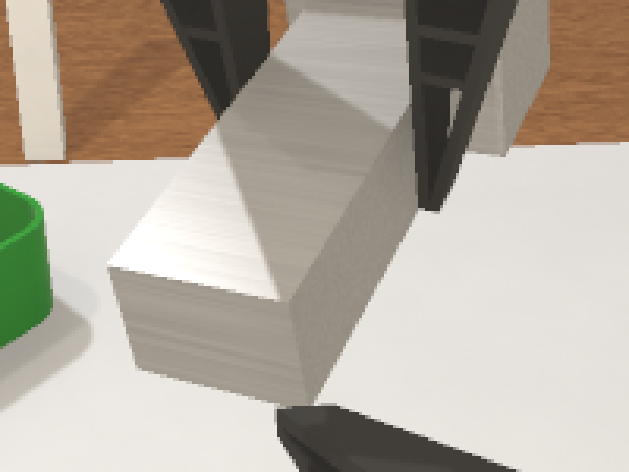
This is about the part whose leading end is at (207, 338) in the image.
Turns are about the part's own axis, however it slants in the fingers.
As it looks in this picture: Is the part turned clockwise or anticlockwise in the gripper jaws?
Anticlockwise

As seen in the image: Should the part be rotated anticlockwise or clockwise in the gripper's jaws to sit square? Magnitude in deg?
Clockwise, 5°

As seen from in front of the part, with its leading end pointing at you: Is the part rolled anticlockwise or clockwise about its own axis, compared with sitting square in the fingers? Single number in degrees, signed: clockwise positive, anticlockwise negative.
-5

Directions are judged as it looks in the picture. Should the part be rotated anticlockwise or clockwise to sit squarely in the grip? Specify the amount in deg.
Clockwise, 5°

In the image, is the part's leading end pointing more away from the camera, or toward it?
Toward
